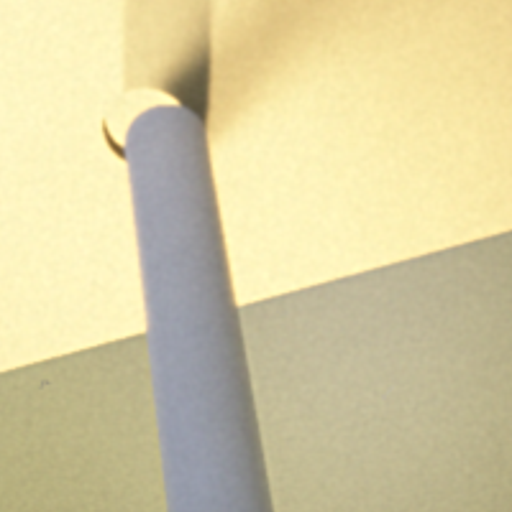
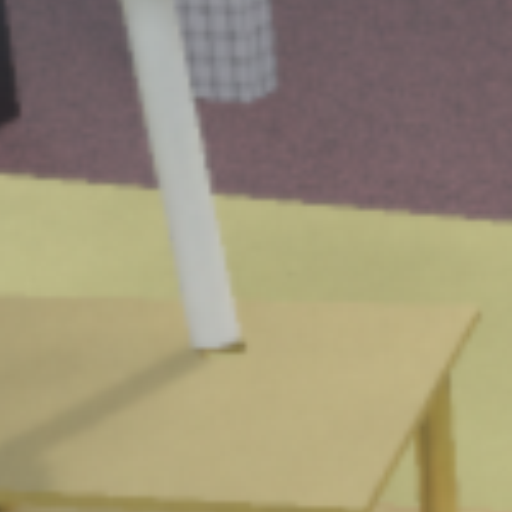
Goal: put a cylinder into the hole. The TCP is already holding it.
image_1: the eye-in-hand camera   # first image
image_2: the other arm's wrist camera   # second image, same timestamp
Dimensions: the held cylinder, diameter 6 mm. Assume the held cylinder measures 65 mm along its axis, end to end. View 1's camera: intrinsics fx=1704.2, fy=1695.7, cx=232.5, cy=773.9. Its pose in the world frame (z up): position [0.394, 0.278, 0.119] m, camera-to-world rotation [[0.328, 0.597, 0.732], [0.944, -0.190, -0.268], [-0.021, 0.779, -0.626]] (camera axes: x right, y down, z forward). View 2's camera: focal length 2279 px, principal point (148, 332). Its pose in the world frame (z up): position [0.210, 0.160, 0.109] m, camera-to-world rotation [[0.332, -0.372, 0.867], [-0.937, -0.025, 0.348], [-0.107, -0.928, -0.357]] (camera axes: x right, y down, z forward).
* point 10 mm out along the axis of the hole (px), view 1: (138, 208)
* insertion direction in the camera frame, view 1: [0.02, -0.78, 0.63]
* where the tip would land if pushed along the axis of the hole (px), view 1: (166, 138)
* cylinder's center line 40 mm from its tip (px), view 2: (151, 20)
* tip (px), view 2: (215, 340)
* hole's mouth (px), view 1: (145, 128)
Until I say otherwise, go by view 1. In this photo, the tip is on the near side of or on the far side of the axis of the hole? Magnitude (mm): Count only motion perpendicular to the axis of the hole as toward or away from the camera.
far side, 0.6 mm
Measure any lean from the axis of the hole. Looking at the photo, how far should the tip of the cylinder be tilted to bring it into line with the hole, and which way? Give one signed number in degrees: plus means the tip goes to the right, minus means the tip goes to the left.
7°
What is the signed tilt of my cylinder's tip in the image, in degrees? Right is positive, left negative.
-7°
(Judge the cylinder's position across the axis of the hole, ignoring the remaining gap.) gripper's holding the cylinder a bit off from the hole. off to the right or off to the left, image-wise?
to the right
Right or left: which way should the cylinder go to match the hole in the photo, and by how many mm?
Left, 1.5 mm
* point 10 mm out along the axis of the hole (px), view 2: (213, 271)
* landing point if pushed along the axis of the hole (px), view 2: (215, 344)
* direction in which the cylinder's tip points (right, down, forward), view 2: [0.20, 0.94, 0.27]
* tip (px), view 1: (165, 142)
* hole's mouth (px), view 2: (221, 348)
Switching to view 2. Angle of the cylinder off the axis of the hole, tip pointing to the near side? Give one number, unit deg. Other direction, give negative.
5
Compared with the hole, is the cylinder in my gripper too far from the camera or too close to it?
It's too far from the camera.
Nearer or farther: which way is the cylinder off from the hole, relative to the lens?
Farther
